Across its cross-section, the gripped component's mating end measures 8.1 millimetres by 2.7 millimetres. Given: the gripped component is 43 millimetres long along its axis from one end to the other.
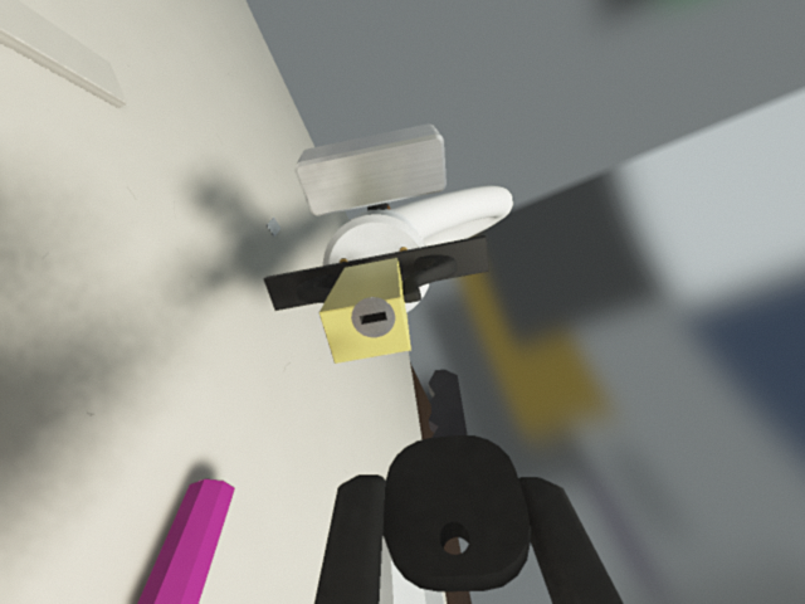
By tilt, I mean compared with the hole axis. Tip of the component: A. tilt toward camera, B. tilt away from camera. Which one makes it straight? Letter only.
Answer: B

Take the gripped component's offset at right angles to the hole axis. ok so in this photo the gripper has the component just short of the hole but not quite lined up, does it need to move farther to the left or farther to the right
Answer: farther to the left

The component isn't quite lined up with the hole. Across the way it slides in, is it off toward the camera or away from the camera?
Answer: away

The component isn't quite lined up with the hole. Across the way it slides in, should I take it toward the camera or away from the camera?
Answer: toward

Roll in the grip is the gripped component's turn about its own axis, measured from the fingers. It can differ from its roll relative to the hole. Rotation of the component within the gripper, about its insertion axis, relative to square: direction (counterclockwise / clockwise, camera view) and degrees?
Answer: counterclockwise, 13°

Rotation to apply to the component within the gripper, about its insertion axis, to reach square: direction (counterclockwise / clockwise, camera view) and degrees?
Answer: clockwise, 13°

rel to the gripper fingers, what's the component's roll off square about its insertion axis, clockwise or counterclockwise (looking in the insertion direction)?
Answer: counterclockwise

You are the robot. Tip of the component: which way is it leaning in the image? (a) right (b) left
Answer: a

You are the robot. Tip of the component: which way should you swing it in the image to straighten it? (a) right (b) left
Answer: b
